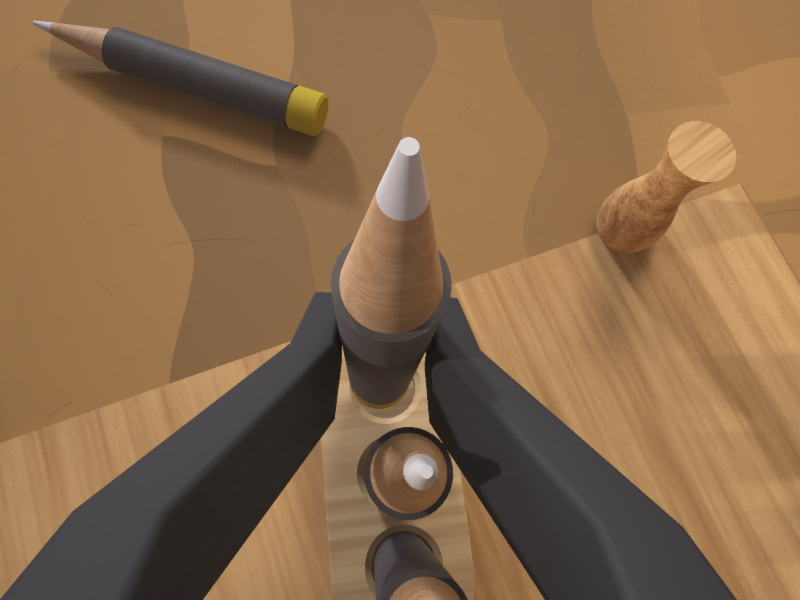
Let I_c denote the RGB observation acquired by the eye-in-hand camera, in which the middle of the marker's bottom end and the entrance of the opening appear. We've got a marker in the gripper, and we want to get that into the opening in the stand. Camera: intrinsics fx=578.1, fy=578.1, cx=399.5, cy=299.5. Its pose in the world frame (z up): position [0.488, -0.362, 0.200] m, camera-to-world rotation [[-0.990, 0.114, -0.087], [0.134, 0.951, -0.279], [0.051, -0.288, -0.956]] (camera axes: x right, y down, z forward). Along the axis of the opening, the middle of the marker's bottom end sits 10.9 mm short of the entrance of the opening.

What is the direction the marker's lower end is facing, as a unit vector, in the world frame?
[0.00, -0.01, -1.00]

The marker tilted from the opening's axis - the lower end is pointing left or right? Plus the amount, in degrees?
0.2° left

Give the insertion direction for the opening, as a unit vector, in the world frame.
[0.00, 0.00, -1.00]

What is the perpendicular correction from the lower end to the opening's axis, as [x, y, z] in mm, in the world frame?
[-2.0, 0.8, 0.0]

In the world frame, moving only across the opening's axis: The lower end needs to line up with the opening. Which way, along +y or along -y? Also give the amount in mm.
0.8 mm +y

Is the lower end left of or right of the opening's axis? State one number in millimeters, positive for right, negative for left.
-2.1

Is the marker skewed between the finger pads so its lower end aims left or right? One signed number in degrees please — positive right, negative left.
-0.2

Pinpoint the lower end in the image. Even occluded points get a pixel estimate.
(379, 379)

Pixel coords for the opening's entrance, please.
(385, 387)

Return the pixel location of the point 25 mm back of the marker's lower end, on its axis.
(381, 363)

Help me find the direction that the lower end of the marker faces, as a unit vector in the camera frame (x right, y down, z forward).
[-0.05, 0.28, 0.96]

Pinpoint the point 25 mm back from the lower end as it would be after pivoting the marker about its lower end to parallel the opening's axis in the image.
(380, 362)

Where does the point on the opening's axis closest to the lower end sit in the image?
(386, 381)

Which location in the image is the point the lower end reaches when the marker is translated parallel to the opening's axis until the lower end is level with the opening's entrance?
(378, 385)
